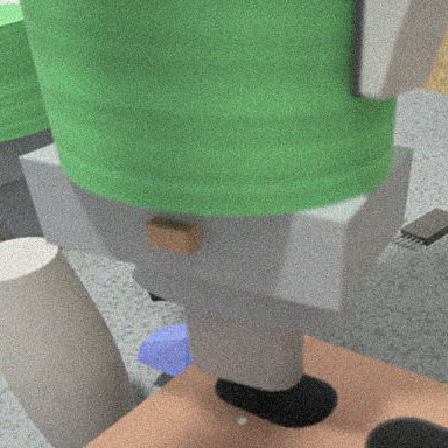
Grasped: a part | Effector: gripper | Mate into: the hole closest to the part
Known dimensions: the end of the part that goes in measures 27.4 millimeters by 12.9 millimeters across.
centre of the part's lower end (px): (247, 367)
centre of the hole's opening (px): (275, 391)
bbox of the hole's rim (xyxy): [217, 360, 335, 426]
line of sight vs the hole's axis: 50 degrees
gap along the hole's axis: 4.7 mm
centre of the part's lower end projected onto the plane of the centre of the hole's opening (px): (251, 382)
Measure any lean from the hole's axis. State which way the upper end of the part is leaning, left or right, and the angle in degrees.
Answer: Right, 8 degrees
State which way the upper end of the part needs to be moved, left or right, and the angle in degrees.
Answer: Left, 8 degrees
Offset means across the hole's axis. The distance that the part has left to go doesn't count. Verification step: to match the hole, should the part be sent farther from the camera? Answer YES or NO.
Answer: NO
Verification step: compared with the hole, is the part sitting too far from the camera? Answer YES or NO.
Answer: YES
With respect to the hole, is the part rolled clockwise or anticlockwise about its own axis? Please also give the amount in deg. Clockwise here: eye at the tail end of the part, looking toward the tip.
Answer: 14 degrees anticlockwise
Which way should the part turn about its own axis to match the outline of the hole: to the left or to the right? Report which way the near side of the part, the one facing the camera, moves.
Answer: left
